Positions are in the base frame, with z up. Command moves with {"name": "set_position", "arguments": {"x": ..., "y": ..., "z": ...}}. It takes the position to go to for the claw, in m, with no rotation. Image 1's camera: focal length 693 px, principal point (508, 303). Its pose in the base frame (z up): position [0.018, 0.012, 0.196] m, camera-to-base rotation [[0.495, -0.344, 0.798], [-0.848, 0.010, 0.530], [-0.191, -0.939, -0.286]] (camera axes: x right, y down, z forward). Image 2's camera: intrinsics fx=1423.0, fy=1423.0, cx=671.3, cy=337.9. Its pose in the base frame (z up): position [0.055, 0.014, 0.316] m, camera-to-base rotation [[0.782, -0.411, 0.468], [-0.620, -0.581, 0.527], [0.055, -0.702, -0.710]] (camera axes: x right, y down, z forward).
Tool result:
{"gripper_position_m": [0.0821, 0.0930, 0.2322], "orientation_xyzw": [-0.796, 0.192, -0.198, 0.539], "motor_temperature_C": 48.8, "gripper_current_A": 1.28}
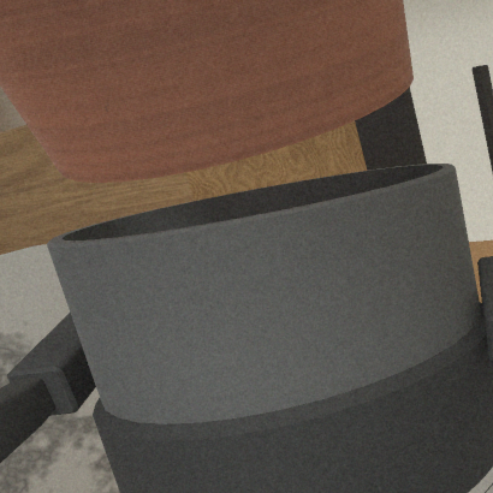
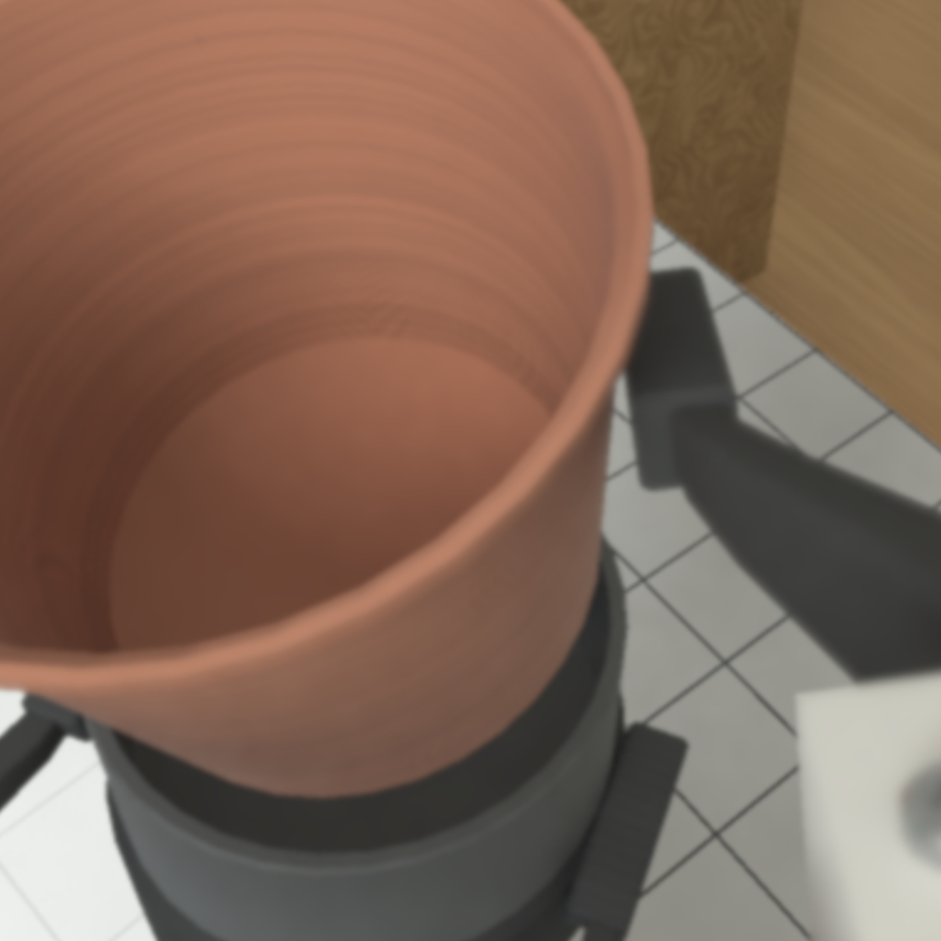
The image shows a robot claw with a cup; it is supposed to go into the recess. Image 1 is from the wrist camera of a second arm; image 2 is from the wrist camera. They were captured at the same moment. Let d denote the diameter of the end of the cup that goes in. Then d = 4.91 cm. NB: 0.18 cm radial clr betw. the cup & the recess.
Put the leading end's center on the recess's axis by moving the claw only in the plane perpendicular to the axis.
{"name": "set_position", "arguments": {"x": 0.0822, "y": 0.0931, "z": 0.2322}}
